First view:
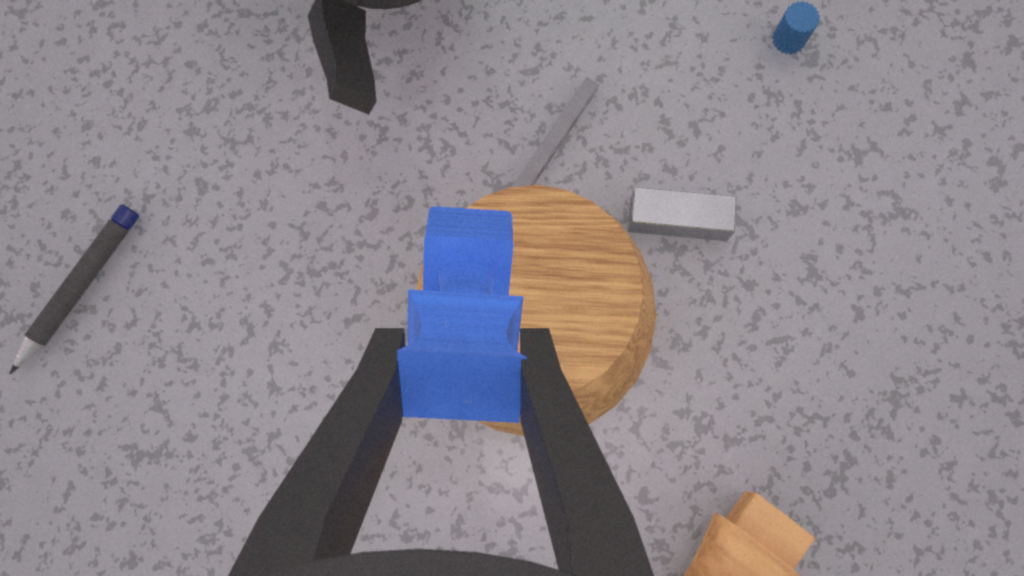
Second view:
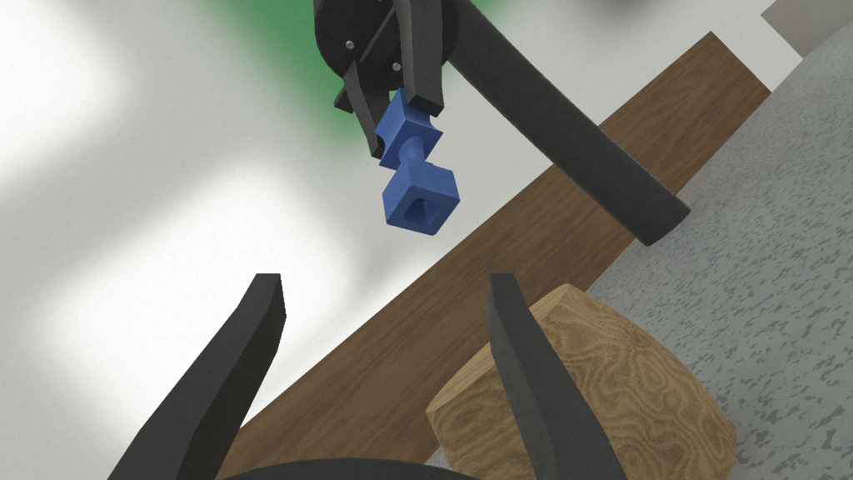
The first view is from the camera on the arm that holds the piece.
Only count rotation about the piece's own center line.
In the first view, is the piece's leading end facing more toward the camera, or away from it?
Away

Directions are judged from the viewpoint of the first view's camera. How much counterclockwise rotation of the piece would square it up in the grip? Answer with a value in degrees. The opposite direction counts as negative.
5
